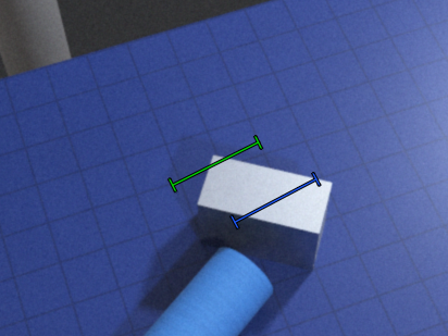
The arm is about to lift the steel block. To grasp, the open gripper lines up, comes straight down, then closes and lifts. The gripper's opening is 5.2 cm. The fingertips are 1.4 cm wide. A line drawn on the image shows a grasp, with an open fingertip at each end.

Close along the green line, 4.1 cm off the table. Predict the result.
It slips out as the fingers close.
